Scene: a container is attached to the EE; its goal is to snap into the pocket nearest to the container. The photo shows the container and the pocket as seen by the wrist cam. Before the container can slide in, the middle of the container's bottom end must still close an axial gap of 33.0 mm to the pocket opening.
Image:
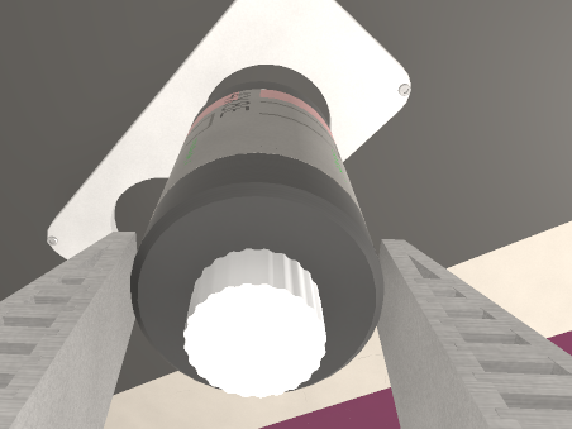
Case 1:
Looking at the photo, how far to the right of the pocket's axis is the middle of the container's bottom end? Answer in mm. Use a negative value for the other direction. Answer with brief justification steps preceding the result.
Leading end at [259, 152], pocket at [265, 128]
Gap along the axis ≈ 33.0 mm
Pushed straight in, it lands at [261, 119]
Its miss has a component of 5.1 px to the left
Scale that way ≈ 2.39 px/mm
Offset = 5.1 / 2.39 = 2.1 mm
Answer: -2.1
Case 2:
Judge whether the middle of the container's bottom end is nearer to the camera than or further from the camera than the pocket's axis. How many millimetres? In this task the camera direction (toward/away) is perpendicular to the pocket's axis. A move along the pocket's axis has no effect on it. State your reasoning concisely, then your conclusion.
Leading end at [259, 152], pocket at [265, 128]
Gap along the axis ≈ 33.0 mm
Pushed straight in, it lands at [261, 119]
Its miss has a component of 8.9 px nearer to the camera
Scale that way ≈ 2.24 px/mm
Offset = 8.9 / 2.24 = 4.0 mm
Answer: 4.0 mm nearer
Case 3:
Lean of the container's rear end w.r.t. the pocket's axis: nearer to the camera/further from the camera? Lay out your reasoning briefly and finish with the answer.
Leading end at [259, 152]
50 mm back along its center line: [257, 214]
If it were straight, that would be at [256, 227]
The difference has a component of 12.8 px nearer to the camera
At about 3.06 px/mm, that's 12.8 / 3.06 = 4.2 mm
Its rear end leans asin(4.2 / 50) = 5° that way, so its leading end points further from the camera
Answer: Nearer
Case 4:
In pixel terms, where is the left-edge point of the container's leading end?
[192, 150]
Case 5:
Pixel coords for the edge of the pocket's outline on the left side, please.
[201, 126]
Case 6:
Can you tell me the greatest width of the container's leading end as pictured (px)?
135
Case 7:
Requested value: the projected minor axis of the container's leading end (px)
126
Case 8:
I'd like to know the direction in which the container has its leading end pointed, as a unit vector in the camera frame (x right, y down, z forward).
[0.04, -0.40, 0.92]
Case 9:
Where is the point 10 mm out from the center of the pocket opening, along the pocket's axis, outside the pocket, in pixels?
[265, 137]
